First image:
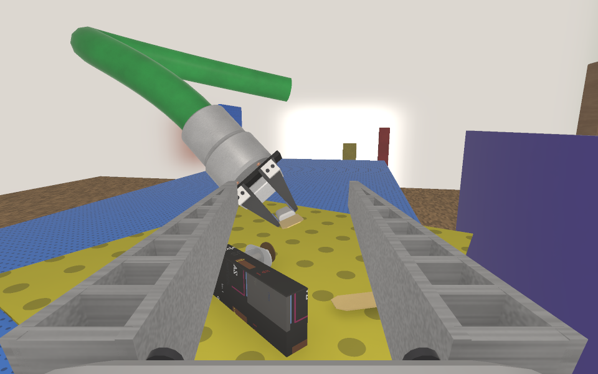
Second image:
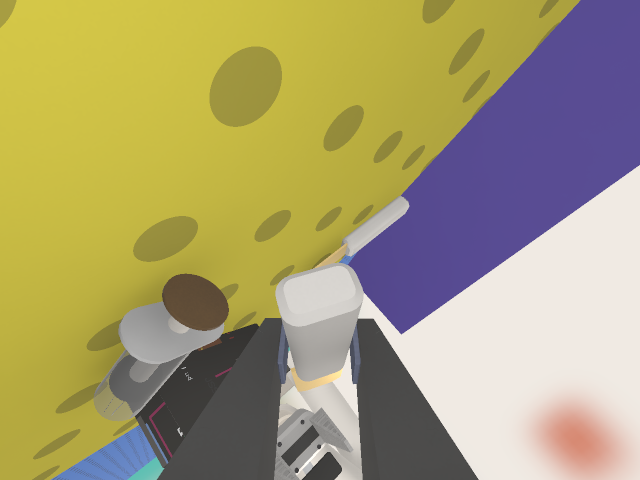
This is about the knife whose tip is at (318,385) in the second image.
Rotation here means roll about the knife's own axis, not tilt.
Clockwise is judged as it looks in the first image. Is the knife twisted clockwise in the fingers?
Yes

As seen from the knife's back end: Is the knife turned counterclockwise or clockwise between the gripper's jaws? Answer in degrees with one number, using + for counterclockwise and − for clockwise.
+18

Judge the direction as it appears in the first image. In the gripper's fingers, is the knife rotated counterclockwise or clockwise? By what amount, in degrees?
Clockwise, 18°

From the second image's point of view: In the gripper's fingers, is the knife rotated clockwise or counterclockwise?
Counterclockwise
